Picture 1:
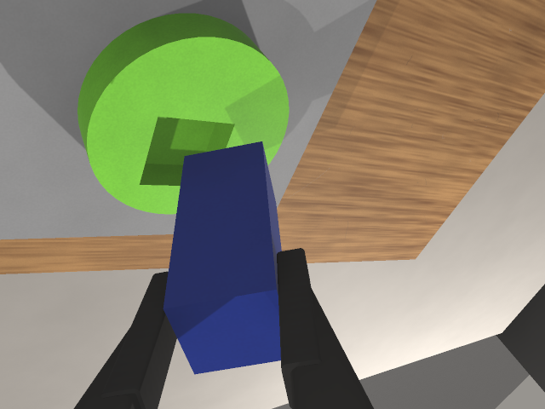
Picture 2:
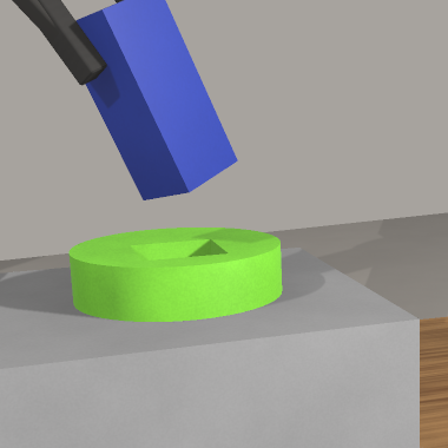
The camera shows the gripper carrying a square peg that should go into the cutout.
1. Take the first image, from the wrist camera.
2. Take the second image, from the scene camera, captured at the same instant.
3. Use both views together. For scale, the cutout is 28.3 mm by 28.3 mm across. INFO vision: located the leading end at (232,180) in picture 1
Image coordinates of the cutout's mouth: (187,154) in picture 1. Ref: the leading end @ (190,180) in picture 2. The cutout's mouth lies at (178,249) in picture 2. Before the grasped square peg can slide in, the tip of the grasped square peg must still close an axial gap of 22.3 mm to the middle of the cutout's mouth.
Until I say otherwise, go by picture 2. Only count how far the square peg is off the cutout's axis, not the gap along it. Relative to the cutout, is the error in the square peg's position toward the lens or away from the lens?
Away from the lens
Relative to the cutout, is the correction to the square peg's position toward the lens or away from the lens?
Toward the lens
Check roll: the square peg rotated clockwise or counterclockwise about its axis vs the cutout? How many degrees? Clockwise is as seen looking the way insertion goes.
counterclockwise, 31°
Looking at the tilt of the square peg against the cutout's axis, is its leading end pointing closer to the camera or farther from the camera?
farther
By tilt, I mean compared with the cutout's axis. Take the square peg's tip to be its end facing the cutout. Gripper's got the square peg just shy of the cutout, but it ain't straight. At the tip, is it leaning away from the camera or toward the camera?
Away
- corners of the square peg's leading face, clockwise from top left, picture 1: (184,156), (262,141), (276,203), (204,216)
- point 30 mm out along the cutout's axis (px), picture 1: (216,210)
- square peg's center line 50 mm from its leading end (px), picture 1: (232,296)
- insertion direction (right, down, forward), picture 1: [-0.41, -0.65, 0.64]
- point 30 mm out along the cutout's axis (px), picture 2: (172,160)
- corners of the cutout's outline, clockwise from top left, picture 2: (130,245), (210,239), (228,253), (142,261)
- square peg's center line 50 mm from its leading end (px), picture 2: (124,41)
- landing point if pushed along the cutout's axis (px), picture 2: (194,244)
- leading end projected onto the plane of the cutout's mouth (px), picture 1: (209,141)
